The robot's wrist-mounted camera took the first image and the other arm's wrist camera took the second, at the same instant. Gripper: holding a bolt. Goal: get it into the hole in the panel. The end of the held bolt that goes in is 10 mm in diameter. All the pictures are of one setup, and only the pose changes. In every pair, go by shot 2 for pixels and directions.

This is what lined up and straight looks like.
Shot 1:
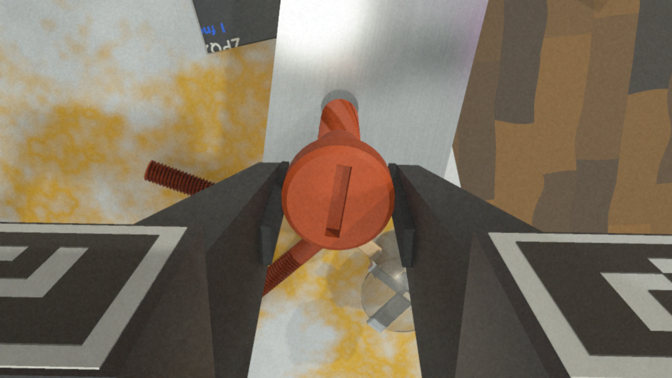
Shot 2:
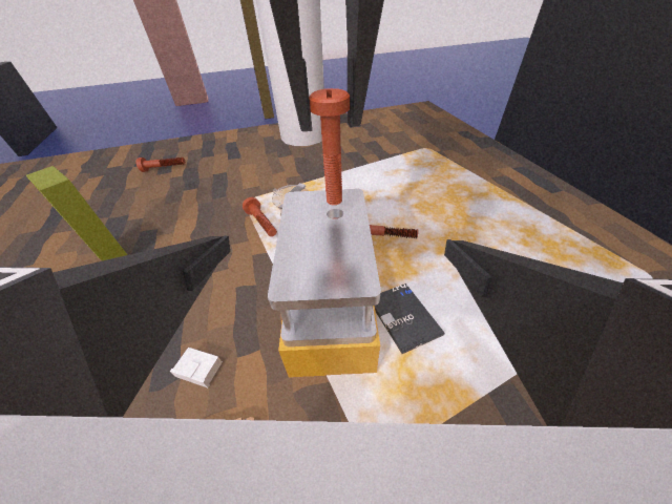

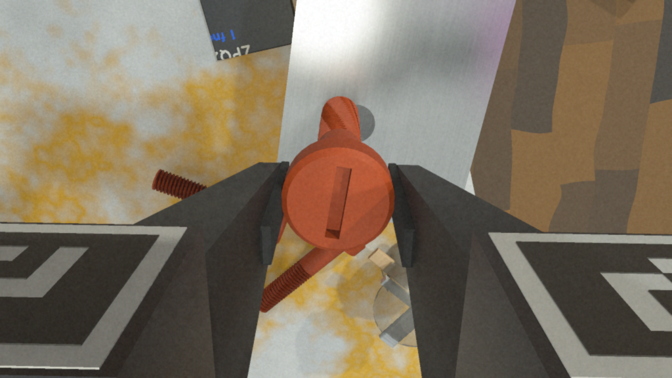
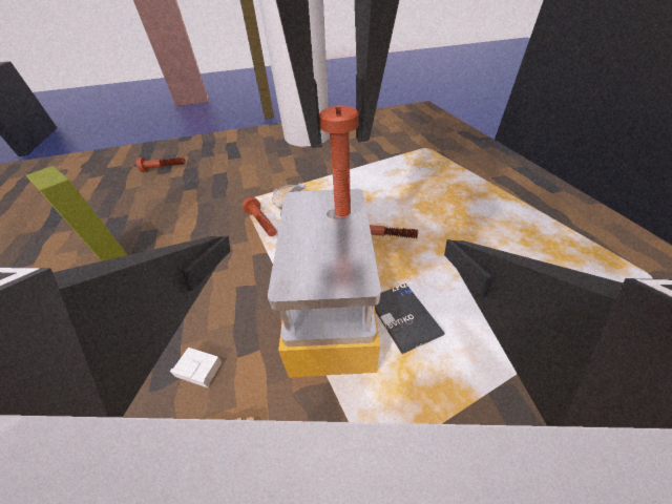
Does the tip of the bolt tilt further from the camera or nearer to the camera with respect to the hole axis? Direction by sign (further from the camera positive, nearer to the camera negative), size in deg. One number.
0
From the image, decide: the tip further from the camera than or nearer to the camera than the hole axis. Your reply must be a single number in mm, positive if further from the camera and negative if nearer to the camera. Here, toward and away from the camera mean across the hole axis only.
-2.7
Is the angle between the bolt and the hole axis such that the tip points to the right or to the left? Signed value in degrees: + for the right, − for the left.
+1
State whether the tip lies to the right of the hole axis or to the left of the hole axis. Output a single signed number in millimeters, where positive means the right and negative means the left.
+4.8
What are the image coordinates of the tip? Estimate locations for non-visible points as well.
x=342, y=212

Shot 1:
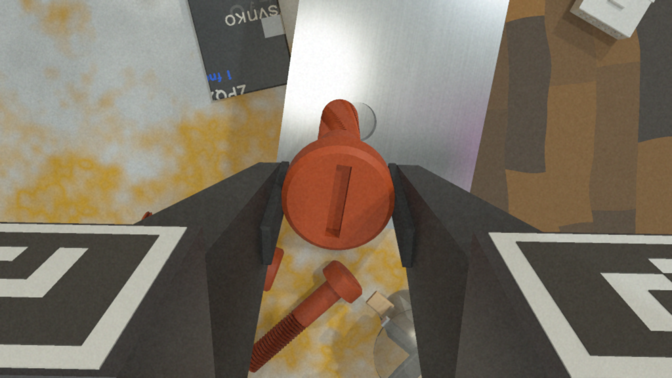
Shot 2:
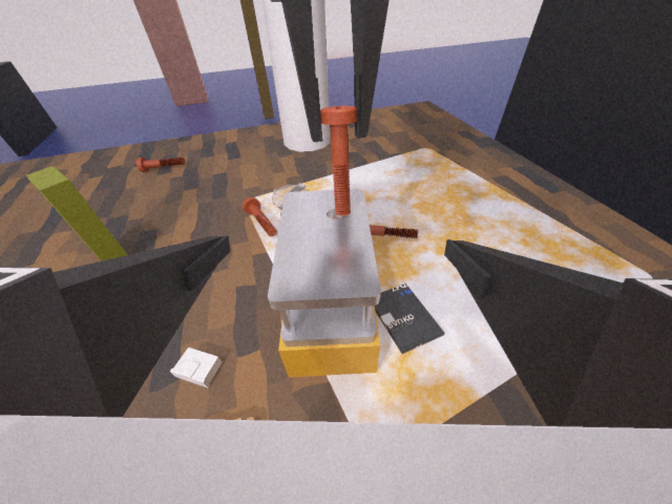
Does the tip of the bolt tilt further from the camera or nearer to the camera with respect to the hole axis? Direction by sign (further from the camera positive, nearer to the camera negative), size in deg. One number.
-12
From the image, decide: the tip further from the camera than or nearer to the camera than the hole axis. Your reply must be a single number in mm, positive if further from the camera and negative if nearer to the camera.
-0.8
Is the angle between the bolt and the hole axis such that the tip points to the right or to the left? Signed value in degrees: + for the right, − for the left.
+1
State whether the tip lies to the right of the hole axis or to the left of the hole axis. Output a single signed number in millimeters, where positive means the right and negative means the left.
+4.9
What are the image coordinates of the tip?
x=342, y=212

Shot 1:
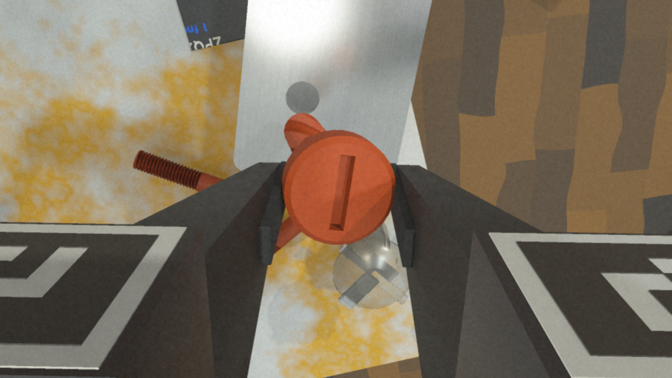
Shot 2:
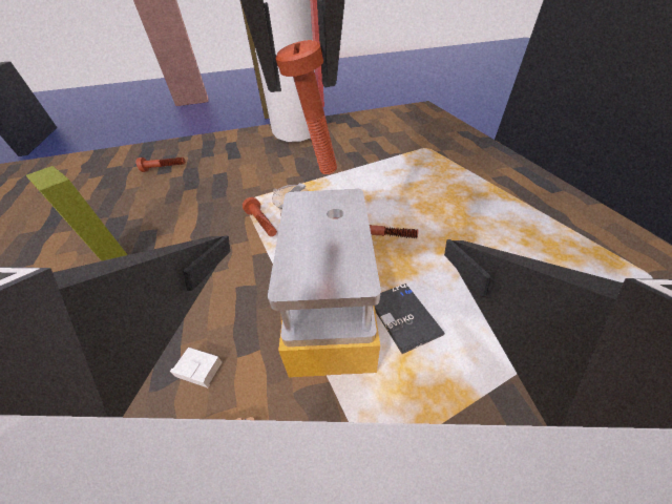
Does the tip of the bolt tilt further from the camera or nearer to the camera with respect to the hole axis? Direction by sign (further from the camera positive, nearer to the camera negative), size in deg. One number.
+7
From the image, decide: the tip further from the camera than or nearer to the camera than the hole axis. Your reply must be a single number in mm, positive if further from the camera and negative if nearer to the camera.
+2.3
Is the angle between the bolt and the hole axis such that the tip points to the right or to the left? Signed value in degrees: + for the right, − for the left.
+10
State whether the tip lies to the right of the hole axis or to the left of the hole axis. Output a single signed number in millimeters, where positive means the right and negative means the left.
-2.2
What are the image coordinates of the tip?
x=328, y=169

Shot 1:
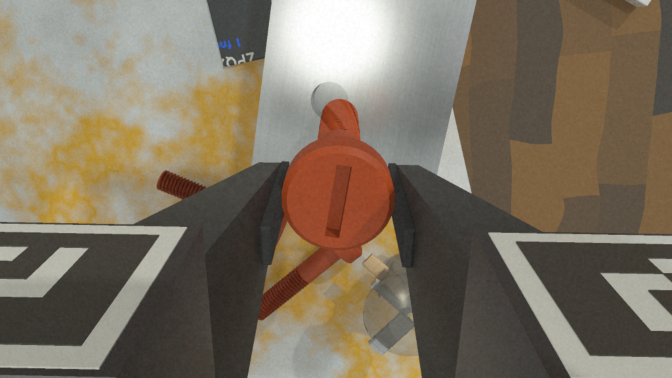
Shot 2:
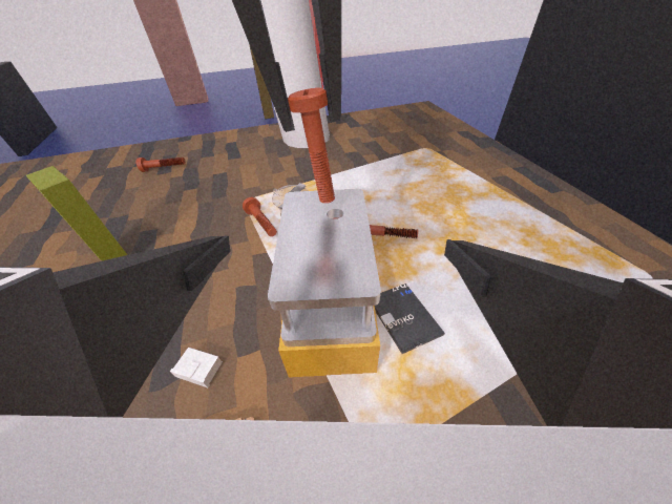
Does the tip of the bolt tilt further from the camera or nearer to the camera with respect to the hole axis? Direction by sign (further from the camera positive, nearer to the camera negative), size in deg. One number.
-5
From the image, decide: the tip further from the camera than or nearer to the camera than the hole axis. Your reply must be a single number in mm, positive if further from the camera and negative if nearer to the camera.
+2.5
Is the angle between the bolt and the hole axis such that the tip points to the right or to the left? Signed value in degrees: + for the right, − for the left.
+6
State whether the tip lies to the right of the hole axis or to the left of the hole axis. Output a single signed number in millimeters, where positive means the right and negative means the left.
-4.3
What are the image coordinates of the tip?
x=327, y=199

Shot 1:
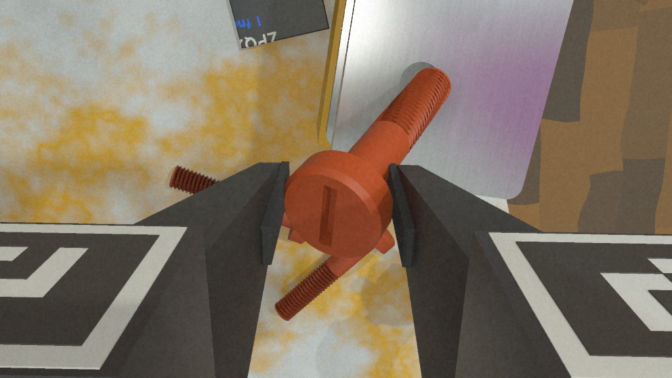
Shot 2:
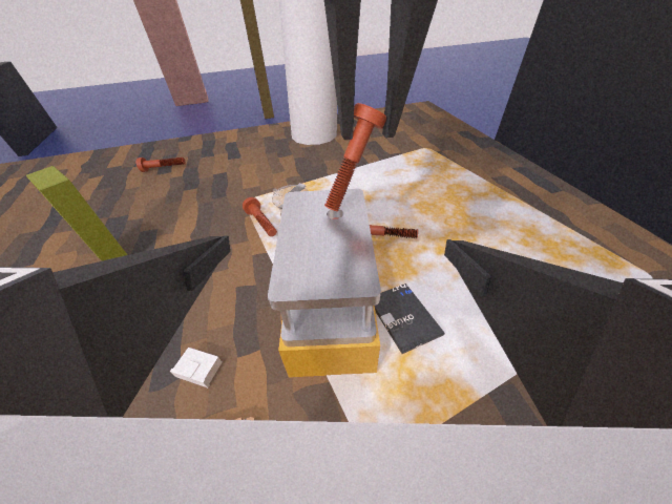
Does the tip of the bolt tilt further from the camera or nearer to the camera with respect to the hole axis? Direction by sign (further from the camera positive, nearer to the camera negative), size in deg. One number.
-23
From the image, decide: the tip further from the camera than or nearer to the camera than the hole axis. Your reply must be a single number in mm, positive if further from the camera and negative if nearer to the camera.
-0.3
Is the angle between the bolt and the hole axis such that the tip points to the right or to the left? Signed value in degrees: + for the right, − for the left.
-25
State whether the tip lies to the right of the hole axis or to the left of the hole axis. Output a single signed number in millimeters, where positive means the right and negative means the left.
-2.2
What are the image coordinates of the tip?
x=331, y=208
